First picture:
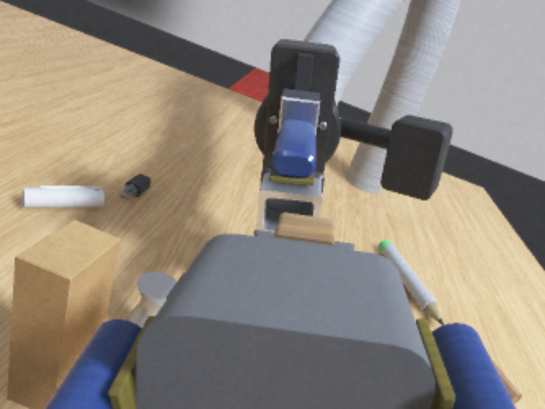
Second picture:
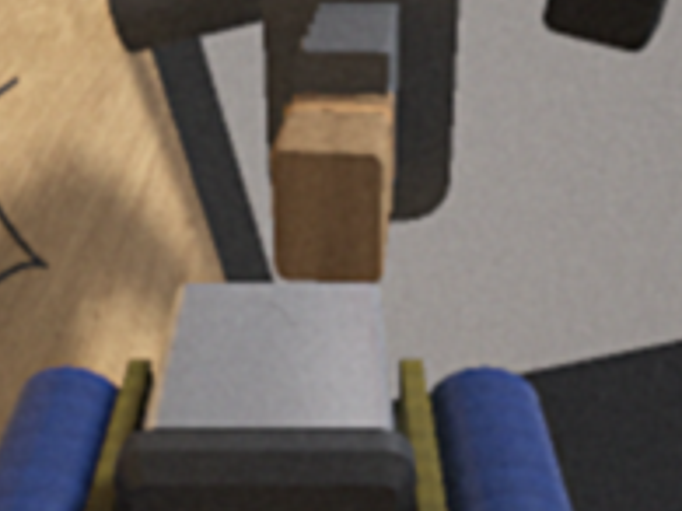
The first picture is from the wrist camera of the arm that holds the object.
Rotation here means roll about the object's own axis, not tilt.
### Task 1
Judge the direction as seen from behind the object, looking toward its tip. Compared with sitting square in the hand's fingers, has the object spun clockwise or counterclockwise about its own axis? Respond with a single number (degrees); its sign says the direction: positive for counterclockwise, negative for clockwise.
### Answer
-7

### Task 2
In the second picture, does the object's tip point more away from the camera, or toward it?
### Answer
Toward

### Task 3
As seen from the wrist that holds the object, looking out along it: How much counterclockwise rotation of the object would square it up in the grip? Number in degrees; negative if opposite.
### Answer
7

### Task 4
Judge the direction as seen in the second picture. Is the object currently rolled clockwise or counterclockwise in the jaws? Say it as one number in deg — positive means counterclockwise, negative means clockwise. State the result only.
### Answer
7

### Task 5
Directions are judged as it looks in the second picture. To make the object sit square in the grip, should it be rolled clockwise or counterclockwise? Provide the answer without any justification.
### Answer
Clockwise
